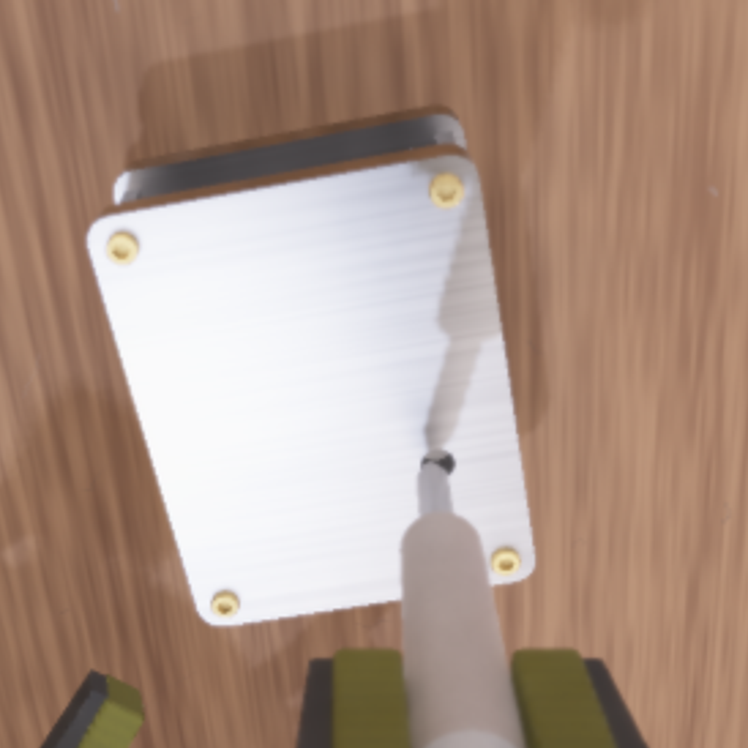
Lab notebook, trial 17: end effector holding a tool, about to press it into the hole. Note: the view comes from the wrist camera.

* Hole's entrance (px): (437,464)
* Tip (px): (430,463)
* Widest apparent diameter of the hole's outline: 36 px
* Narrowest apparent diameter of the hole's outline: 30 px
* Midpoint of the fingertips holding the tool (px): (455,698)
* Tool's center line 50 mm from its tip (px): (446,592)
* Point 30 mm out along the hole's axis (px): (452,569)
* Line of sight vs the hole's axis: 33°
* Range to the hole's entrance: 20.9 cm
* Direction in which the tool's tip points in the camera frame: [0.03, -0.22, 0.98]
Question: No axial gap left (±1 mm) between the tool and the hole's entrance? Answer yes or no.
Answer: Yes
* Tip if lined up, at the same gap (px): (438,465)
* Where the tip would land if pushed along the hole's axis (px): (429,461)
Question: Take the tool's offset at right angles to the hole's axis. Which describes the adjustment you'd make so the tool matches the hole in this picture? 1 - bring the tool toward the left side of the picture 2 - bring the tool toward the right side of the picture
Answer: 2
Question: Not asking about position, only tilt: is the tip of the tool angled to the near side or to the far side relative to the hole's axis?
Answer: Far side
